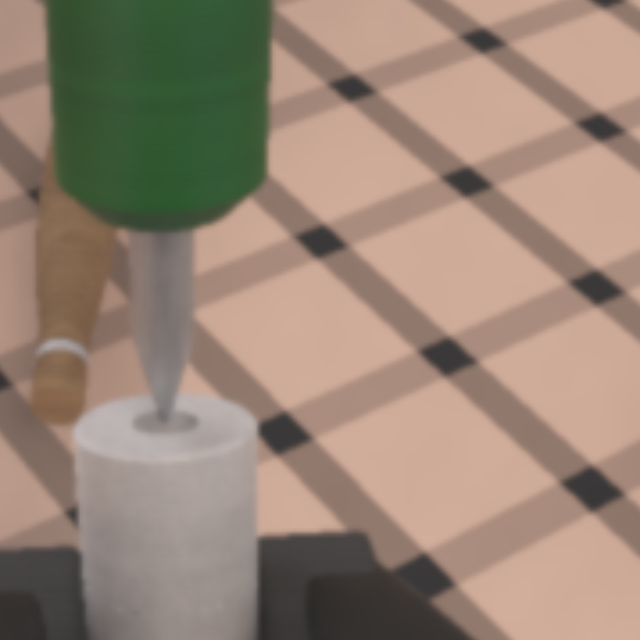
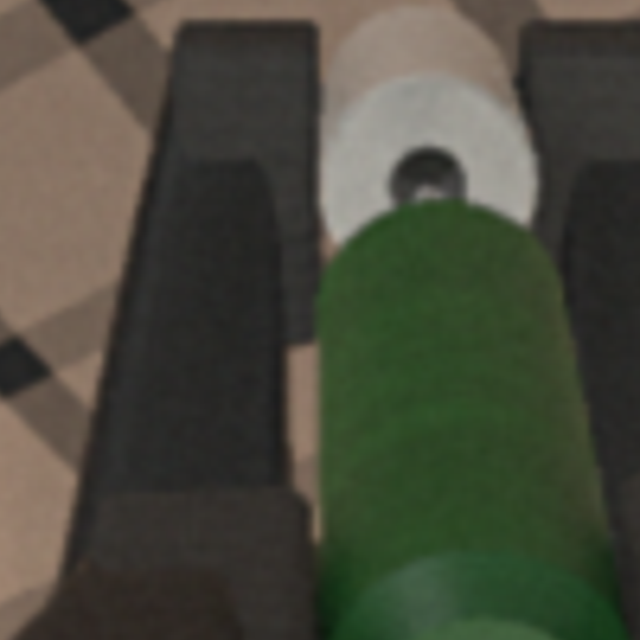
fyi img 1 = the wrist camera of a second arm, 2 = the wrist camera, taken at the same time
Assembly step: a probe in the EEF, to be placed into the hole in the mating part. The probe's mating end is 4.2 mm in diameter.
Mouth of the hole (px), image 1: (165, 422)
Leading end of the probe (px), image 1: (164, 420)
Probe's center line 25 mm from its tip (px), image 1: (159, 40)
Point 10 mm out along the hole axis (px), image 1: (160, 278)
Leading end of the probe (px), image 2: (427, 189)
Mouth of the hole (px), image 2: (427, 185)
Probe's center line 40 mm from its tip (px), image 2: (461, 526)
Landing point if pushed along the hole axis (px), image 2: (427, 188)
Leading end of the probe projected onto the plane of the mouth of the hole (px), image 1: (164, 423)
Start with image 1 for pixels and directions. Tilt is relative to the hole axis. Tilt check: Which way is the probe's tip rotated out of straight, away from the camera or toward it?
The tip is rotated 9° away from the camera.
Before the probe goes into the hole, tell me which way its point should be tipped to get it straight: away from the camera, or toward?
Toward
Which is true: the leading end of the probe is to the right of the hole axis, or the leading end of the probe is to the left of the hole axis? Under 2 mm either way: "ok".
ok
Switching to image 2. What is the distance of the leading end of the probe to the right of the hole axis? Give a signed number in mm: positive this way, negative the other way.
0.0
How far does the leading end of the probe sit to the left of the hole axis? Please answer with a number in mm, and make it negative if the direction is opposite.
0.0
